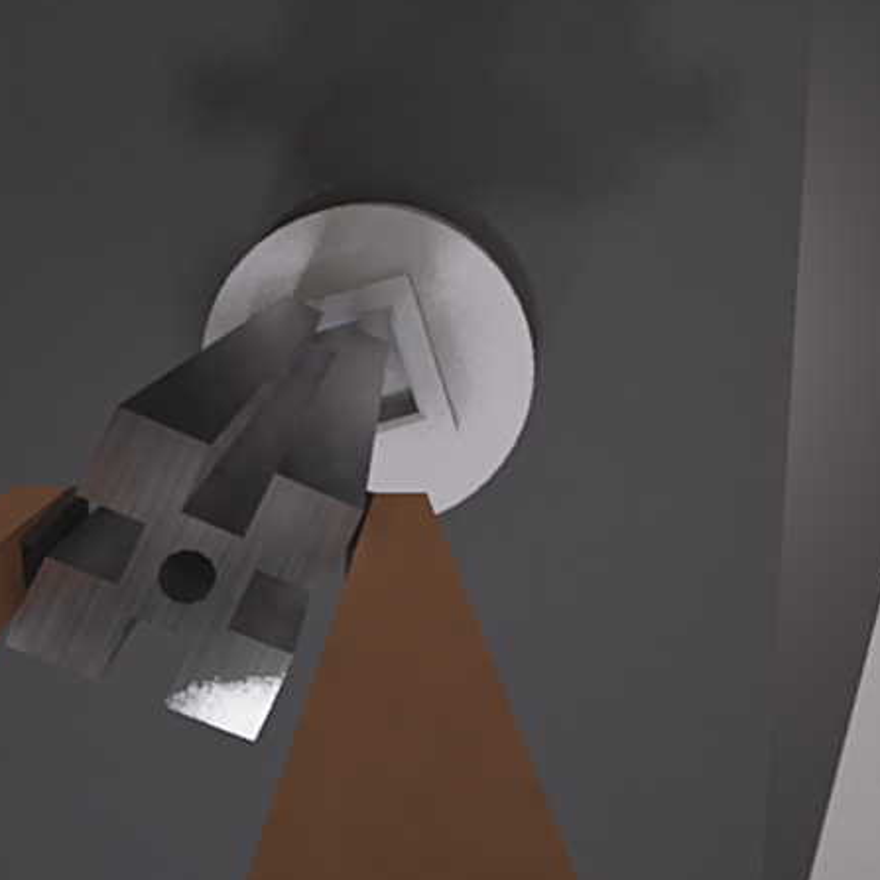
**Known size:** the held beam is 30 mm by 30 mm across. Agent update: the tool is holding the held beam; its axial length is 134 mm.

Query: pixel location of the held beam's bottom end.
(313,369)
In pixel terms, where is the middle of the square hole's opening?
(351,379)
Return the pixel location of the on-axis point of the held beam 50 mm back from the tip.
(287,411)
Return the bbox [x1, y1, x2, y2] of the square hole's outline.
[281, 312, 419, 444]
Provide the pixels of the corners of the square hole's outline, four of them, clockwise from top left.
(281,343), (386,312), (419,414), (315,444)
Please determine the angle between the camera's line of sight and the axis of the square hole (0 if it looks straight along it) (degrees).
16 degrees
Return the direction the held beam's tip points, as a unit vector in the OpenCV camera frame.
[-0.12, -0.09, 0.99]
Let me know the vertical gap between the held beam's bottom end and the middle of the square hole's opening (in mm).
12.3 mm
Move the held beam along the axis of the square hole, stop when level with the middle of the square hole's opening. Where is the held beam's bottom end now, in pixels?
(321,359)
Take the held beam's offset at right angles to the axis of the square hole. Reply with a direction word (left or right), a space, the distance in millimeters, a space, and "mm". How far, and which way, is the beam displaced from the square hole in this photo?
left 8.0 mm
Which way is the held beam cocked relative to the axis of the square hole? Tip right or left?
Left
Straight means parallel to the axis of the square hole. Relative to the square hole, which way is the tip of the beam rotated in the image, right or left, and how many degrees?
Left, 4 degrees
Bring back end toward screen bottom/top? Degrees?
Toward screen bottom, 3°
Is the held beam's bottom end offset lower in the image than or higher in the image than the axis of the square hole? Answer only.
Higher
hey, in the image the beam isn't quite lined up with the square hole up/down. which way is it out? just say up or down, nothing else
up
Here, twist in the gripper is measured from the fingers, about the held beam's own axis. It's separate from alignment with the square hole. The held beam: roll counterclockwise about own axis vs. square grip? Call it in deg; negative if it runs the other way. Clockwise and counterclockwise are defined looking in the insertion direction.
-24
